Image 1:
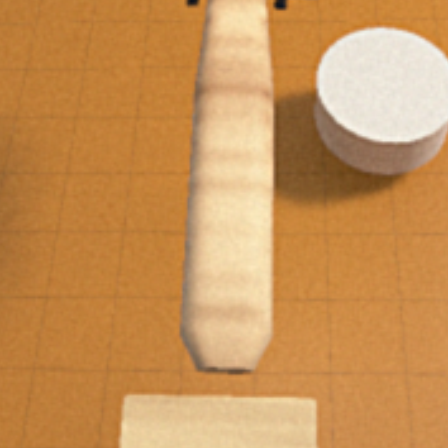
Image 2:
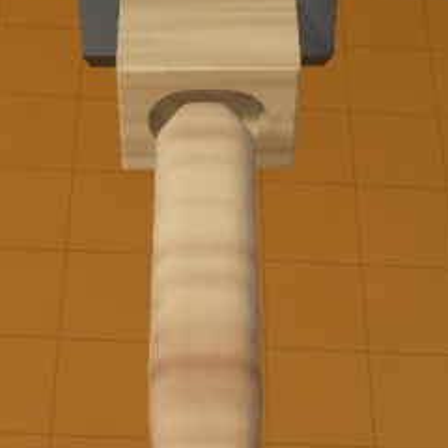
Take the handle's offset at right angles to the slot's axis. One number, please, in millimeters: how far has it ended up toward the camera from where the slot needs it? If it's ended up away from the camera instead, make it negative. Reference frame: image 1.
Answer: +4.3 mm
